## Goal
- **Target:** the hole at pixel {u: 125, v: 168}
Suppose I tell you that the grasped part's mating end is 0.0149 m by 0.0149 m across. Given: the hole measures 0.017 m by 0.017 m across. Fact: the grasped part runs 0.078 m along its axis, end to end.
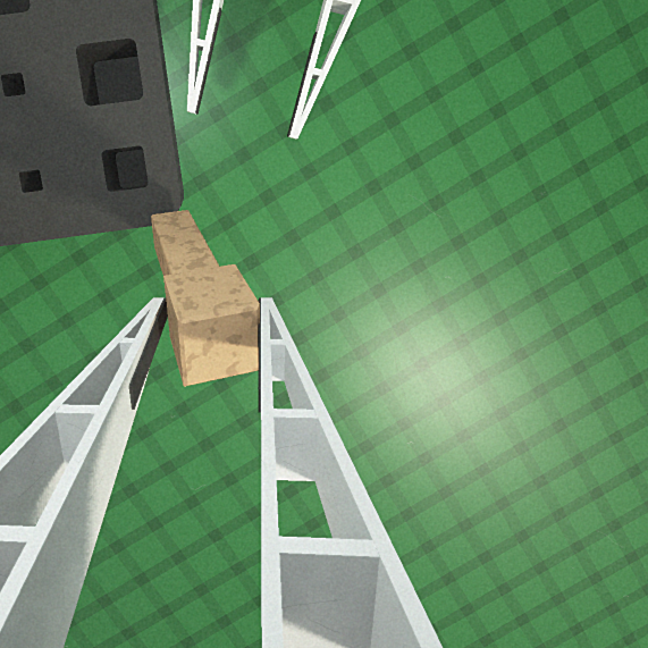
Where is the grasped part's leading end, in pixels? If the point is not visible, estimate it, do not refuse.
(171, 229)
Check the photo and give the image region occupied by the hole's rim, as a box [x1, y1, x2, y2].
[100, 145, 148, 192]
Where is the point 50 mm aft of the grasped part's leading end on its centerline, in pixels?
(198, 292)
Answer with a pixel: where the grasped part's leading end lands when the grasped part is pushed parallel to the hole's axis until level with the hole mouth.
(173, 226)
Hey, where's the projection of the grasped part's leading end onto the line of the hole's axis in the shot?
(120, 169)
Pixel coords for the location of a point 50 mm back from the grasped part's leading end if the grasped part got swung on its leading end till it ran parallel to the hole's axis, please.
(160, 251)
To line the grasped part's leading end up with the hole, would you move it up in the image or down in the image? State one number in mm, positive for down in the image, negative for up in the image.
-23.5
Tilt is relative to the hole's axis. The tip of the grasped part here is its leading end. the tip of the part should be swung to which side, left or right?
right
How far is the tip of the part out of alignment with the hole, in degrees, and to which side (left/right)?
13 degrees, left
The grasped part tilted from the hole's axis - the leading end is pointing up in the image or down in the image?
Up
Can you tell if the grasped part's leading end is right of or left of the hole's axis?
Right
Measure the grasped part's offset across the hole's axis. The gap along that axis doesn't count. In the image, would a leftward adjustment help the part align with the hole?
Yes
